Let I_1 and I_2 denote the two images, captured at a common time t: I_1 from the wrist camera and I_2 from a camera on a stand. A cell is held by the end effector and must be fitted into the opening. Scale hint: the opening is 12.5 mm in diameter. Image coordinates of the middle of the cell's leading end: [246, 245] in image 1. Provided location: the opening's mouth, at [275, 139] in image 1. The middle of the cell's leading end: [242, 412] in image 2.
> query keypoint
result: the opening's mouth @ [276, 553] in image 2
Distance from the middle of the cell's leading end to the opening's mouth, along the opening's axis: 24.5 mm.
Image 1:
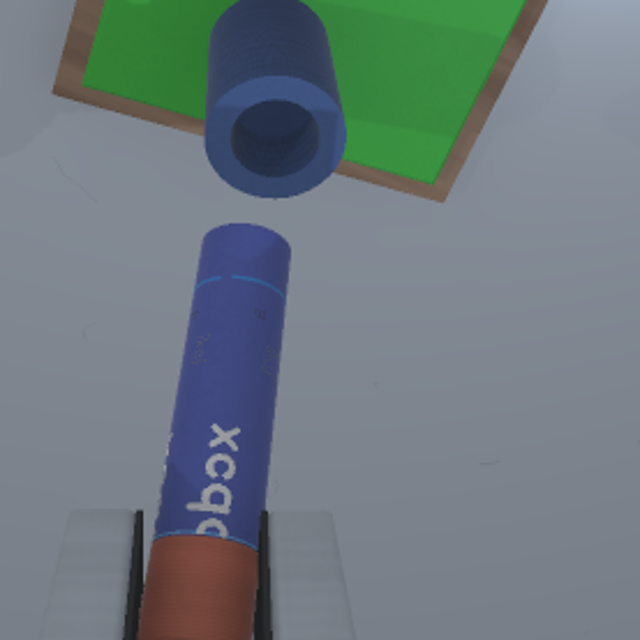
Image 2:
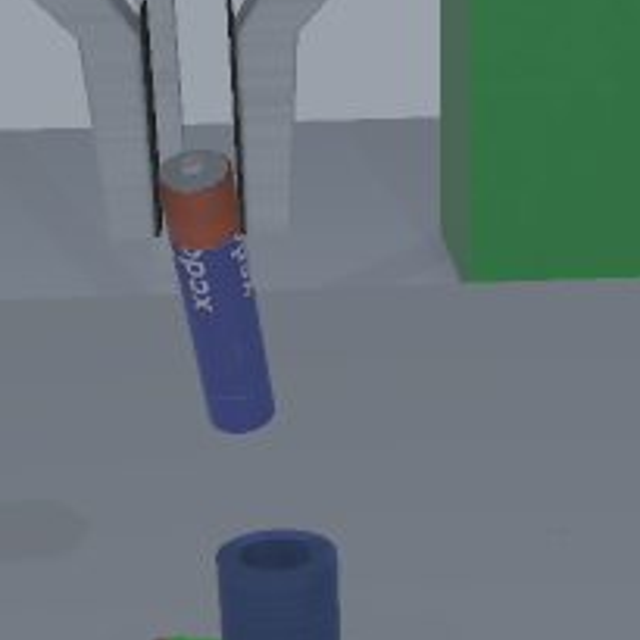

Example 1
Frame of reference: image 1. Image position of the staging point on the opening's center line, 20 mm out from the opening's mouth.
[281, 222]

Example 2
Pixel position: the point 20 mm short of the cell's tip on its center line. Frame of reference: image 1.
[225, 406]

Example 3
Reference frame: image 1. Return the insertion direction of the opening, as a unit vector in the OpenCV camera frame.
[-0.05, -0.52, 0.85]

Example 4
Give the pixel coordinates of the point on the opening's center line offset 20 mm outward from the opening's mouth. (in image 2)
[270, 437]

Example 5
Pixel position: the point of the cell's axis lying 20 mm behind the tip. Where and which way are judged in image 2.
[221, 310]

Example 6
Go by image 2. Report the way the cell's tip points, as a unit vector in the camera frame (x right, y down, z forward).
[0.08, 0.66, 0.74]

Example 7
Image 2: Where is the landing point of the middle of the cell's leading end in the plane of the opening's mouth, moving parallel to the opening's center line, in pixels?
[250, 556]

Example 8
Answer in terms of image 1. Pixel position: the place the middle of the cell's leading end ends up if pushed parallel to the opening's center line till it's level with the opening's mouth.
[244, 140]

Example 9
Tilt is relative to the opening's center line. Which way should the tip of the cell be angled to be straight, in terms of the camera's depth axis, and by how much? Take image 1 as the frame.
Away from the camera, 21°

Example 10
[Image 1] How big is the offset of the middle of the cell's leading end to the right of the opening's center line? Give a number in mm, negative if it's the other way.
-4.2

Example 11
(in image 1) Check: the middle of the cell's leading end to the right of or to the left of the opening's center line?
left

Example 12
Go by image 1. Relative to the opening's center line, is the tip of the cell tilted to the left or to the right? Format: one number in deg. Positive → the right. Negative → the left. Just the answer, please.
8

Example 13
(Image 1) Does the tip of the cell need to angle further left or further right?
Further left

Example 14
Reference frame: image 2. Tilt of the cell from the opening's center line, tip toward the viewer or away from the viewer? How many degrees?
22° away

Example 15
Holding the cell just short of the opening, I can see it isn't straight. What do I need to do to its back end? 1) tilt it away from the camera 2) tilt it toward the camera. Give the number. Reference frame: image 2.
1
